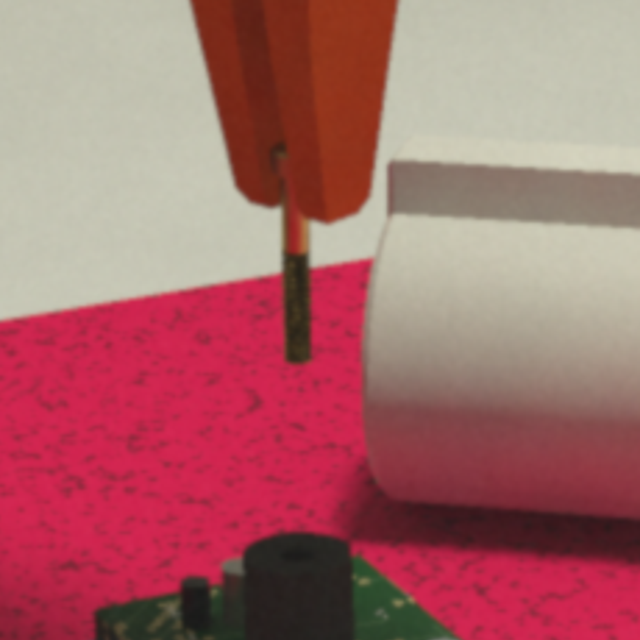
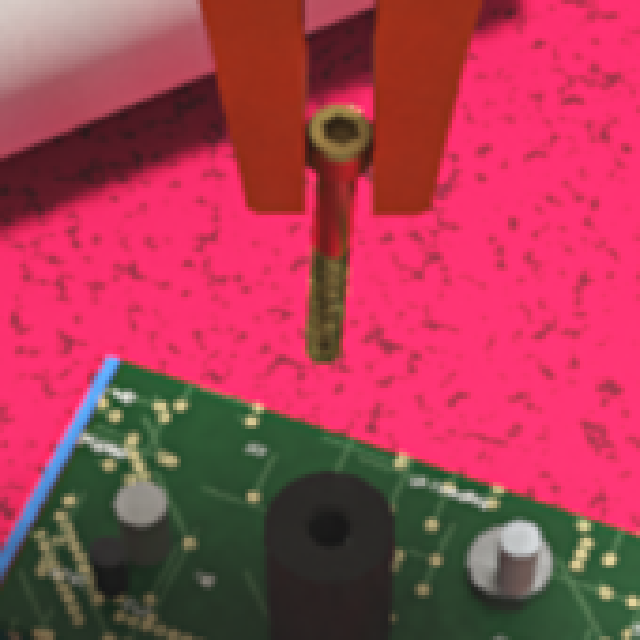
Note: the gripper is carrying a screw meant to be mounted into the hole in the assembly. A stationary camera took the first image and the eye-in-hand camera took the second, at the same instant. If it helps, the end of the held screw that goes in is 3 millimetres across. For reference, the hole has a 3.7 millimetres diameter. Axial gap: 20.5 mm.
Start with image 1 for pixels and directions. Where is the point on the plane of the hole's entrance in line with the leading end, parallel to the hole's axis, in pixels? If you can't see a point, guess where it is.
x=304, y=547

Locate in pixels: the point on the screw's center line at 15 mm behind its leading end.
x=295, y=222

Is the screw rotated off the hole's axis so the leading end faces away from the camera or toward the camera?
Away

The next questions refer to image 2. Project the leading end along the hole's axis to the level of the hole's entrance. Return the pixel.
x=323, y=511

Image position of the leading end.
x=323, y=350

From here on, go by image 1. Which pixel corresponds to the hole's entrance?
x=297, y=552

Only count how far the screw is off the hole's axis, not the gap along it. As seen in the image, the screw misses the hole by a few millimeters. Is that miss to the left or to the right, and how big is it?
To the right, 0.7 mm

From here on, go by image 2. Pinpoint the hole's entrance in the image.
x=329, y=526

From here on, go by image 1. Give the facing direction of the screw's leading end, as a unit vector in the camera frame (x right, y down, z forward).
[-0.01, 0.89, 0.45]

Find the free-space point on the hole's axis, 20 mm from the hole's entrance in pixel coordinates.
x=291, y=370

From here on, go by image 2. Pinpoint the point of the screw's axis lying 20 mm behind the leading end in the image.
x=338, y=162

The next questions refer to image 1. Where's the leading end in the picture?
x=298, y=360

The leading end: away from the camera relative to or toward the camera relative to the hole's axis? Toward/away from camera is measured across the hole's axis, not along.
Away
